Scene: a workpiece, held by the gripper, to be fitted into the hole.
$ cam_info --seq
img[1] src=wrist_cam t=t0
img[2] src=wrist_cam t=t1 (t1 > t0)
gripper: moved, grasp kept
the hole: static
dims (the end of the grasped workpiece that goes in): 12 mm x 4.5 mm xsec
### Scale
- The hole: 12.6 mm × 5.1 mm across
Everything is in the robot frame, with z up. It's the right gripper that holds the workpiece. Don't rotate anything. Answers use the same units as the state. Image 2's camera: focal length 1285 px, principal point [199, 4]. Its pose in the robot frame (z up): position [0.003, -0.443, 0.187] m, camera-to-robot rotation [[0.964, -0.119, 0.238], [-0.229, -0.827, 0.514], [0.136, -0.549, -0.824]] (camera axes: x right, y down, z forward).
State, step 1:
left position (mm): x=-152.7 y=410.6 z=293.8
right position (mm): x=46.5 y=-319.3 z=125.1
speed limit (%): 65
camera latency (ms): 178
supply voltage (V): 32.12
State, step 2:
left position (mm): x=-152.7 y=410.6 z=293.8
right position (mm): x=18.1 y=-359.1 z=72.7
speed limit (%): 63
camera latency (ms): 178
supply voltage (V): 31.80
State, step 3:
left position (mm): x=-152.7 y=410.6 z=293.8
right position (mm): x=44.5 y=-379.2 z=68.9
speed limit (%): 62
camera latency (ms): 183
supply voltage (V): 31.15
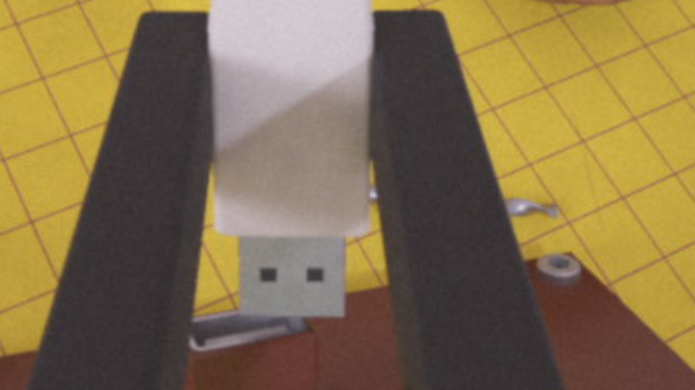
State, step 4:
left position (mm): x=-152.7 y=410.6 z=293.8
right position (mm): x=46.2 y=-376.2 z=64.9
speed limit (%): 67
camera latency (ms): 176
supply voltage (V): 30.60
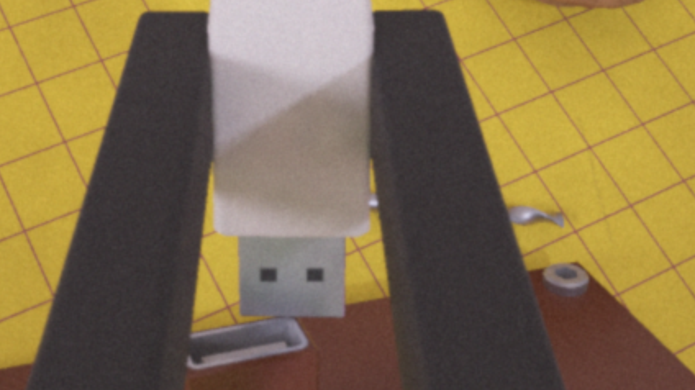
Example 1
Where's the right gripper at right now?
x=46.2 y=-376.2 z=64.9
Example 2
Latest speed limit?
67%
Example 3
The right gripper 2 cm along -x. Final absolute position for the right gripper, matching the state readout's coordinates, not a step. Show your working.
Now at x=46.2 y=-376.2 z=64.9
Move by x=-20.0 y=0.0 z=0.0
x: 46.2 - 20.0 = 26.2
y: -376.2 + 0.0 = -376.2
z: 64.9 + 0.0 = 64.9
=> x=26.2 y=-376.2 z=64.9
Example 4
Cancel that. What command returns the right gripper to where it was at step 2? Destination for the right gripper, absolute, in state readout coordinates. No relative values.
x=18.1 y=-359.1 z=72.7
